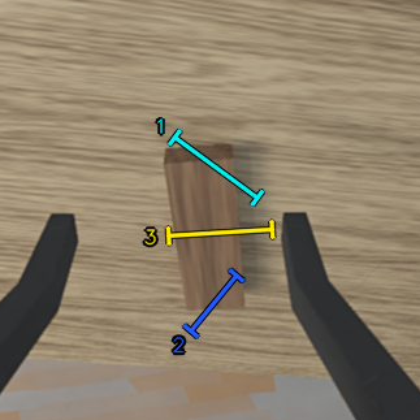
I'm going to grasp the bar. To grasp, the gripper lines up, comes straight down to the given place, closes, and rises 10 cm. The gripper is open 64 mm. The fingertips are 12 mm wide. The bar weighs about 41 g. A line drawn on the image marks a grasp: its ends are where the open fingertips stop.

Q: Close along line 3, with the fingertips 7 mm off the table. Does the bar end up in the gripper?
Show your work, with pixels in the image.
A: Open fingertips: (168, 235) and (272, 229)
Way in: clear.
The fingers overlap it by 7 mm from their tips.
Width at the pads: 38 mm
Once gripped, the pads press on it head-on.
Weight: about 41 g
Center of mass: (207, 232), 1 mm horizontally from the middle of where it's gripped
The pads can hold that.
Answer: Yes.
